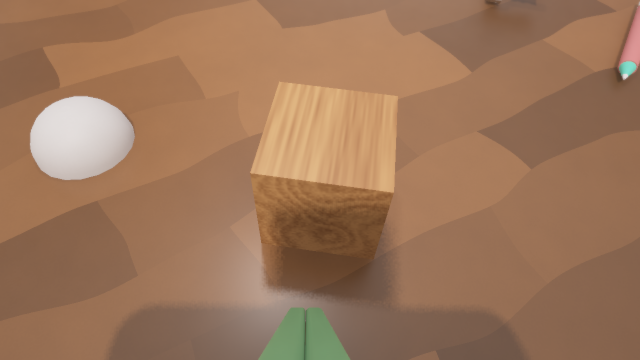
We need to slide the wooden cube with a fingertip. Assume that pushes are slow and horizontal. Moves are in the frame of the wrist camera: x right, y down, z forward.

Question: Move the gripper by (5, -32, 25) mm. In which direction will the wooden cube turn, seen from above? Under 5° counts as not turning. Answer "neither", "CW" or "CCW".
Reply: neither

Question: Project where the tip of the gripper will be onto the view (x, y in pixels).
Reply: (319, 229)

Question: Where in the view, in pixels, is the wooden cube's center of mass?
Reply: (327, 172)
